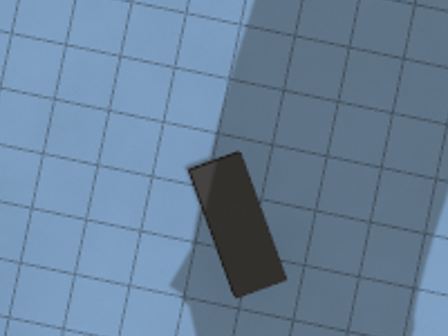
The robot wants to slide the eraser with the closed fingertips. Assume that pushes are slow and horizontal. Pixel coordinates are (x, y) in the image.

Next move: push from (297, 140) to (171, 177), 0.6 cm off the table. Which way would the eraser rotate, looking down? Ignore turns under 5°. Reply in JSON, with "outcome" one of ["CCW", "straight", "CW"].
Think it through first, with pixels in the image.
In the image, it goes mostly left.
The center of mass is at (236, 224).
The push's line passes above the center of mass.
Pushing left, above the center of mass, turns it counterclockwise.
Answer: {"outcome": "CCW"}
